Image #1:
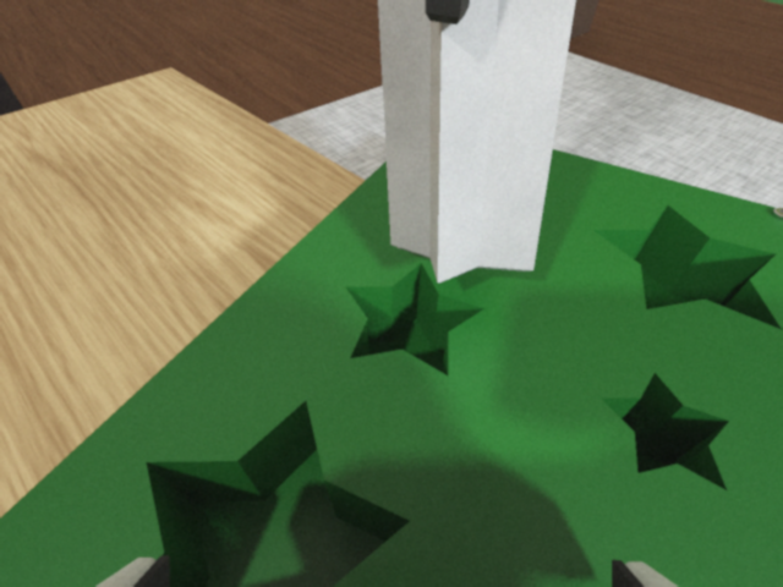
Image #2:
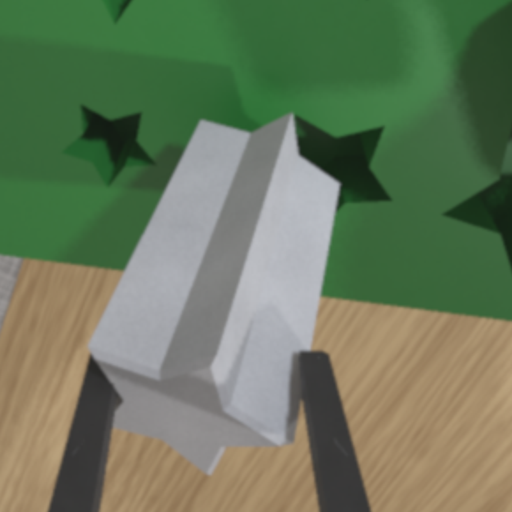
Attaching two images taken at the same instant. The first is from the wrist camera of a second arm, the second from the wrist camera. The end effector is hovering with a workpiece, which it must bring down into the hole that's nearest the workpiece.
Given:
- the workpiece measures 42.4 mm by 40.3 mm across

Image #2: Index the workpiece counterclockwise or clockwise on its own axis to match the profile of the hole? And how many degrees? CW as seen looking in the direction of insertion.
clockwise, 21°
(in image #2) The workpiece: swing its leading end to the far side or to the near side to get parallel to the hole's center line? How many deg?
far side, 7°
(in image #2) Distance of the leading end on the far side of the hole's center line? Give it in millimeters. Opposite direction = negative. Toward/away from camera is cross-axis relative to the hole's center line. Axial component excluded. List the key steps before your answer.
Image #2: leading end at (262, 165), hole at (328, 172)
Image #1: leading end at (464, 249), hole at (409, 314)
Let g be the gap along the axis, d the offset away from image #2's camera, and s the offset to the right in image #2
s ≈ -19.1 mm
In image #2 it looks -5.2 mm out along the axis: 0.53 g + 0.85 d + 0.08 s = -5.2
In image #1 it looks 15.0 mm across the axis (right is positive): -0.99 d - 0.17 s = 15.0
Solving: g = 12.1 mm, d = -11.9 mm
Answer: -11.9
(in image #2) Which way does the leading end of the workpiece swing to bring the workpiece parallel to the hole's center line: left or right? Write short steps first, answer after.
Leading end at (262, 165)
50 mm back along its center line: (215, 303)
If it were straight, that would be at (264, 283)
The difference has a component of 52.4 px left
At about 4.51 px/mm, that's 52.4 / 4.51 = 11.6 mm
Its back end leans asin(11.6 / 50) = 13° that way, so its leading end points right
Answer: left
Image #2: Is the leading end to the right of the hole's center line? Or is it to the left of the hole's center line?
left
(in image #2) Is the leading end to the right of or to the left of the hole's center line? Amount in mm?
left, 19.1 mm
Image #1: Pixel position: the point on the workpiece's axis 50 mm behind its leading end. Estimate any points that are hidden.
(474, 60)
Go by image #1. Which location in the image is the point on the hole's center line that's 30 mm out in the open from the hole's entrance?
(415, 237)
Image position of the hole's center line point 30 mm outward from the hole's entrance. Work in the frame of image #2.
(339, 231)
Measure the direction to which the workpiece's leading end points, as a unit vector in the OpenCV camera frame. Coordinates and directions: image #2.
[0.27, -0.55, 0.79]
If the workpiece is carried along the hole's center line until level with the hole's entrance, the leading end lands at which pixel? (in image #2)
(261, 145)
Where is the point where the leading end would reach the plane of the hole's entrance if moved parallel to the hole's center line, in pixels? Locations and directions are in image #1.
(459, 277)
